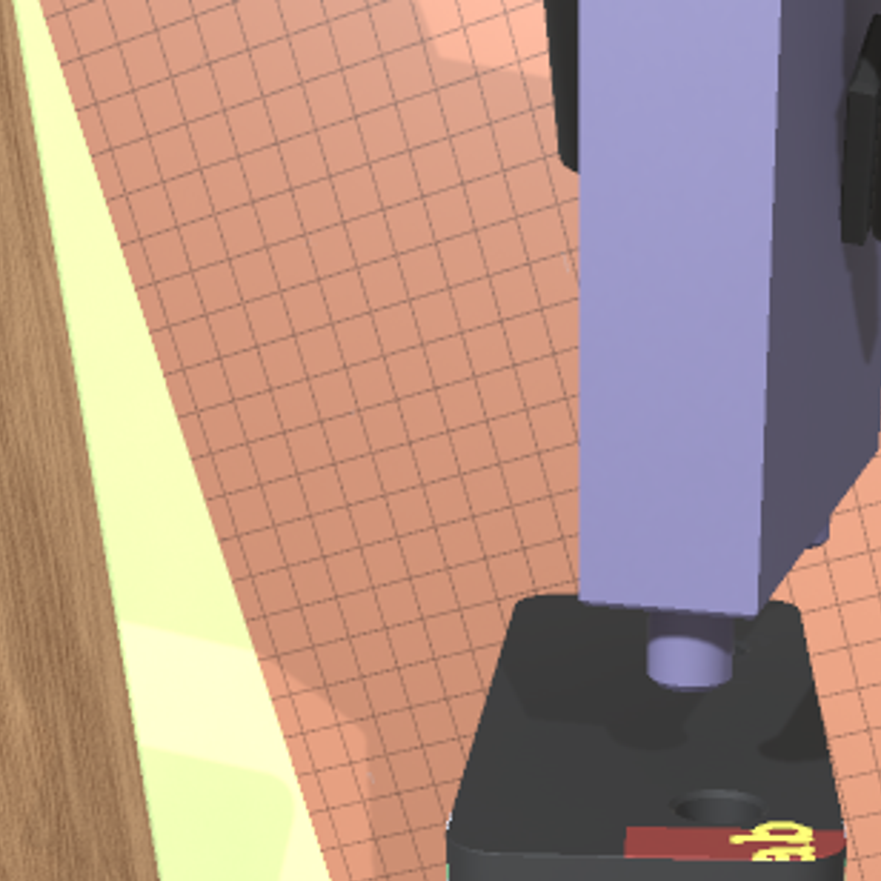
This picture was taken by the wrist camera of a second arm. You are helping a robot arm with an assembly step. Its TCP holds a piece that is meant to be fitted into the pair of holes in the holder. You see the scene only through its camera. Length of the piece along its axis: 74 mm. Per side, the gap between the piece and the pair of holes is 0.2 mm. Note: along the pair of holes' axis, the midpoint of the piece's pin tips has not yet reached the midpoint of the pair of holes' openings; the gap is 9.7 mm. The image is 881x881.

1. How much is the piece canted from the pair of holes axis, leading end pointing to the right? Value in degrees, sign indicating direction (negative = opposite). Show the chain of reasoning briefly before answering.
Leading end at [749, 604]
30 mm back along its center line: [762, 225]
If it were straight, that would be at [761, 224]
The difference has a component of 1.3 px to the right
At about 12.78 px/mm, that's 1.3 / 12.78 = 0.1 mm
Its rear end leans asin(0.1 / 30) = 0° that way
Answer: 0
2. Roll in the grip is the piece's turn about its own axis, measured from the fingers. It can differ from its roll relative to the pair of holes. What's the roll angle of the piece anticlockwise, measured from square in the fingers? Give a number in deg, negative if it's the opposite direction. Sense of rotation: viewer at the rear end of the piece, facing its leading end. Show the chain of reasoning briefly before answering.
Across its leading end, its midline runs from [713, 601] to [784, 607]
Square in the fingers, that would run from [713, 601] to [784, 607]
So it's rolled about 0°
Answer: 0
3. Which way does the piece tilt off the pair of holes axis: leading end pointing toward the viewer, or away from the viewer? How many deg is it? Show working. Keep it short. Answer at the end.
If it were straight, the piece would be seen about 76° from end-on
It's seen about 75° from end-on
Its rear end leans 76 - 75 = 1° toward the viewer, so its leading end points away from the viewer
Answer: Away, 1°
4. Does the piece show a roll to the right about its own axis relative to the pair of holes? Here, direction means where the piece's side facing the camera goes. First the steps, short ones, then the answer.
Across its leading end, its midline runs from [713, 601] to [784, 607]
Matched to the pair of holes, that would run from [713, 603] to [785, 605]
So it's rolled about 13° to the left
Answer: No
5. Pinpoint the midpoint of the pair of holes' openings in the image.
[714, 717]
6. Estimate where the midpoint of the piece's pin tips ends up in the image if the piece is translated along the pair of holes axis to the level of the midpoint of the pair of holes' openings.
[745, 714]
